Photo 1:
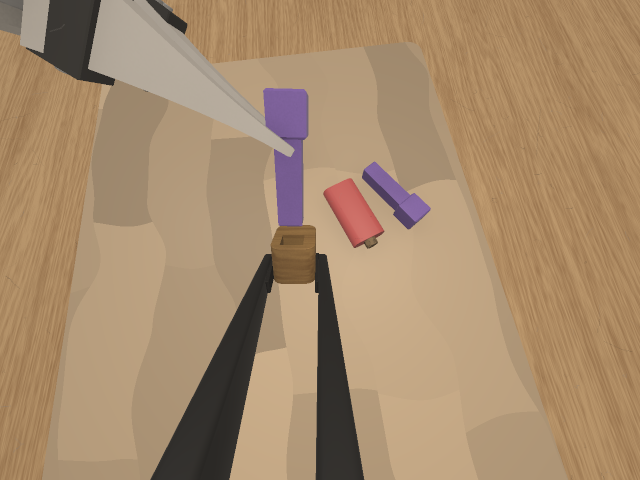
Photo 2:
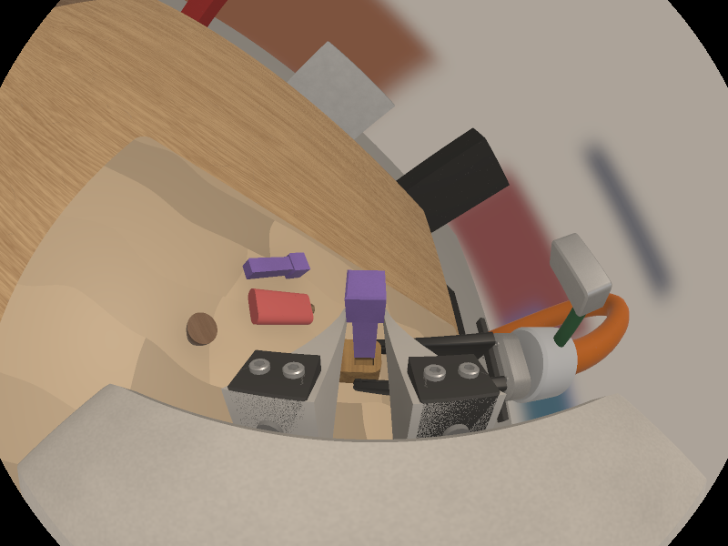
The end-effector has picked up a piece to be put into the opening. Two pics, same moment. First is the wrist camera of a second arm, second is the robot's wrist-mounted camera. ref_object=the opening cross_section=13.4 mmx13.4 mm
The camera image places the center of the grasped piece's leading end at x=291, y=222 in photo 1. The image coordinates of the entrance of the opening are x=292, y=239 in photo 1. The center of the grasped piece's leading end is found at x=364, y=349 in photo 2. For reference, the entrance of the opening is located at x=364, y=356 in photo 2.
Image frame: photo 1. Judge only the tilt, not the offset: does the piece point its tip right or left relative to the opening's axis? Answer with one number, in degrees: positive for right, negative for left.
-1.3
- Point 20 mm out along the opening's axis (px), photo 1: x=290, y=207
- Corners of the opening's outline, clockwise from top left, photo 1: x=282, y=234, x=304, y=234, x=303, y=244, x=279, y=244
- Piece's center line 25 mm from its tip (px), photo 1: x=290, y=178
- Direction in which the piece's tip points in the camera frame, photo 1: [-0.02, 0.89, 0.45]
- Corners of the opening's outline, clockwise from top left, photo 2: x=355, y=347, x=374, y=348, x=374, y=365, x=354, y=364
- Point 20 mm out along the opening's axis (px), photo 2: x=364, y=342
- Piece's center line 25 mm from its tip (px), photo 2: x=364, y=329
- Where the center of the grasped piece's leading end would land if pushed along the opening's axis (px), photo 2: x=364, y=356
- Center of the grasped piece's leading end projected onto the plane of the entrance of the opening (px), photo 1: x=292, y=239
